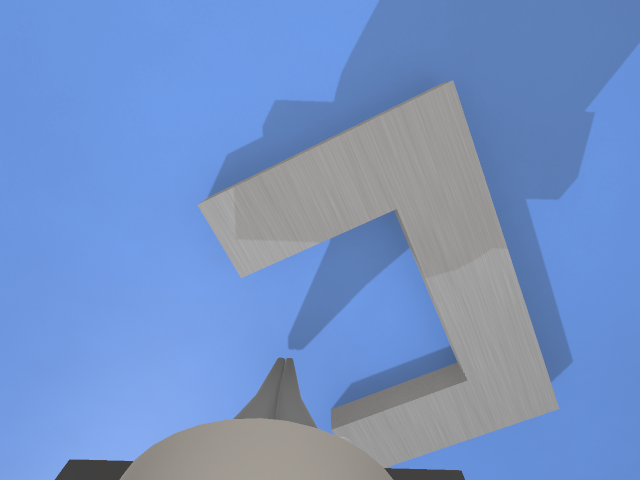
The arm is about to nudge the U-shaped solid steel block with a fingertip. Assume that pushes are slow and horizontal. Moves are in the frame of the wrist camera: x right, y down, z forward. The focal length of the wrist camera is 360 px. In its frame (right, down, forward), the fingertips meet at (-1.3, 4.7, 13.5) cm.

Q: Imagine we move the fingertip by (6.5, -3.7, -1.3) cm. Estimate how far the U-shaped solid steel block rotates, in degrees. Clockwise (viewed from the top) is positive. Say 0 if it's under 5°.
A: 0

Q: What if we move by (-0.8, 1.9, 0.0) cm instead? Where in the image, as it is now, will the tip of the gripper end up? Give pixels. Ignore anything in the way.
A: (263, 414)

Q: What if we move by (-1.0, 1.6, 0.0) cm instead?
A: (258, 407)

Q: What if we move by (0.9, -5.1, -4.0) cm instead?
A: (304, 222)
